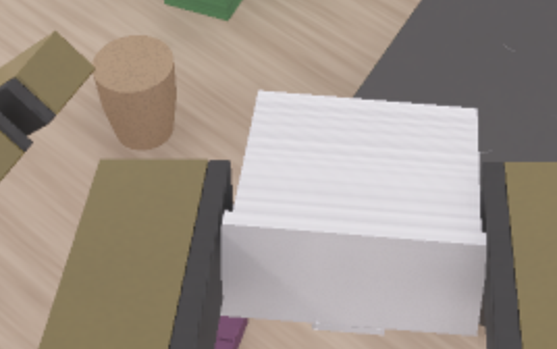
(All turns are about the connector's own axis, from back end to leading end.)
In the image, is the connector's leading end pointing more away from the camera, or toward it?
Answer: away

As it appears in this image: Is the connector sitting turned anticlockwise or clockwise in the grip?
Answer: clockwise

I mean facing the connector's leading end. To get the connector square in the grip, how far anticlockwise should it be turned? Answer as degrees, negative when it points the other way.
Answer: -4
